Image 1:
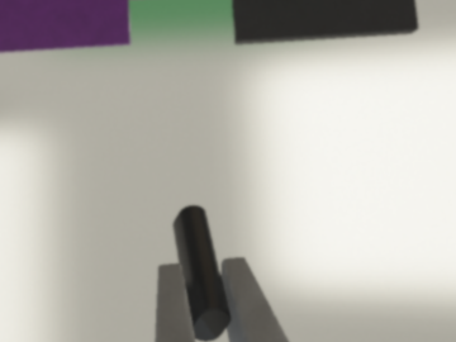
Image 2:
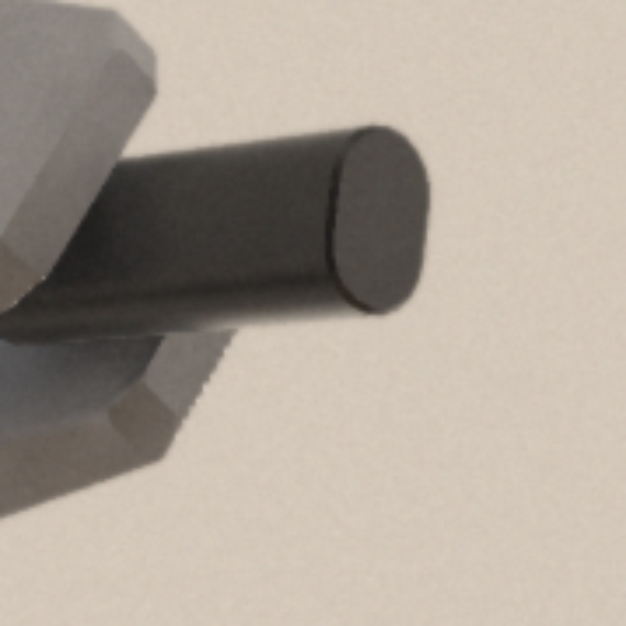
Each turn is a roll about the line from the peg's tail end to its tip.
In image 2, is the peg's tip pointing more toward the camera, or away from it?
toward
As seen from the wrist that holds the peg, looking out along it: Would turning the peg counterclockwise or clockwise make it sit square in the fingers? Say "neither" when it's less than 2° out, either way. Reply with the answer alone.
counterclockwise
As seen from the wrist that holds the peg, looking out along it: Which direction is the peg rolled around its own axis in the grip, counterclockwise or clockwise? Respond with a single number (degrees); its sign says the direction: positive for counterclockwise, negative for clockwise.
-28
